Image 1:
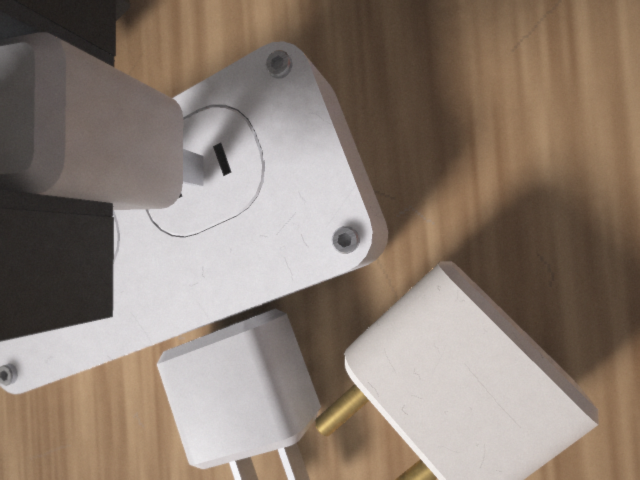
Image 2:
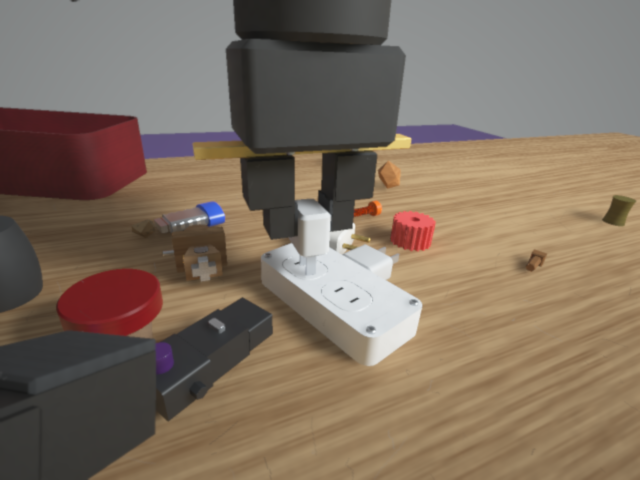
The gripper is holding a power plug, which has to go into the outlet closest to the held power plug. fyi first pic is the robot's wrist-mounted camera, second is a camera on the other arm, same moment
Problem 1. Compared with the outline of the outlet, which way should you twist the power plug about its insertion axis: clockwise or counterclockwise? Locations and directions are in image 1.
Twist it counterclockwise.
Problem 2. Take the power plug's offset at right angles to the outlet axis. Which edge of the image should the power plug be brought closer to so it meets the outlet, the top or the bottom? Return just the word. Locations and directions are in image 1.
top
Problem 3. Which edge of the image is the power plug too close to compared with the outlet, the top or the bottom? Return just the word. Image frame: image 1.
bottom
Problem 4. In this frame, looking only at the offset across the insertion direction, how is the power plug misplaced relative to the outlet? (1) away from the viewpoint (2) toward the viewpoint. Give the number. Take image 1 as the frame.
1
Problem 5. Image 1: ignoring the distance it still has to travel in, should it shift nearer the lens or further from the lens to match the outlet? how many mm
nearer the lens, 4.9 mm
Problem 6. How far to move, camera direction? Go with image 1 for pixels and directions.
4.9 mm toward the camera.
